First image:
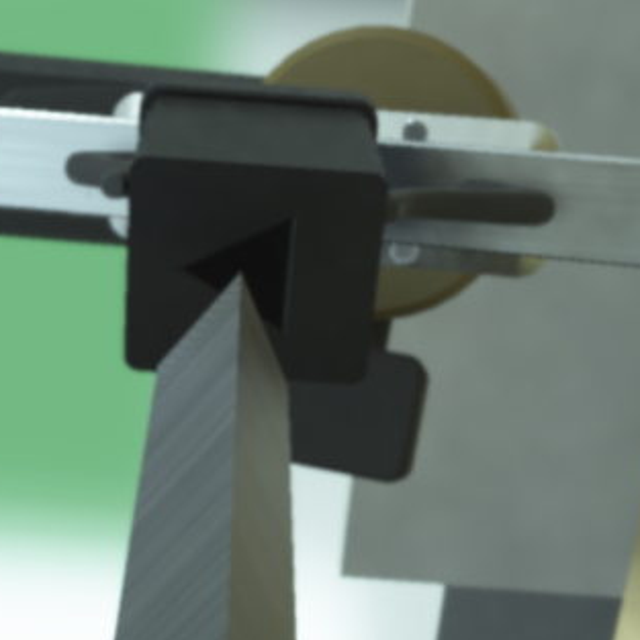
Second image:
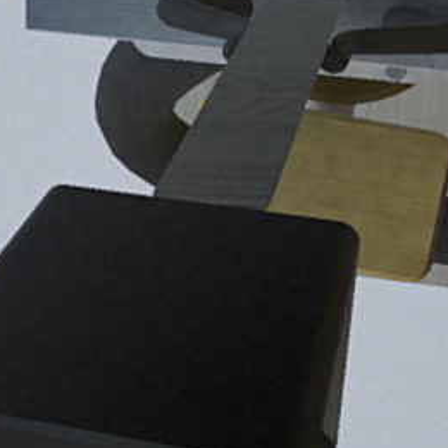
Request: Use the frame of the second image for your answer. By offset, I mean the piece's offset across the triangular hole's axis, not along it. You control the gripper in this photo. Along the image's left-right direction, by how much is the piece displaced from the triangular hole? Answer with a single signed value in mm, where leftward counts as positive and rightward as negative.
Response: +2.4 mm
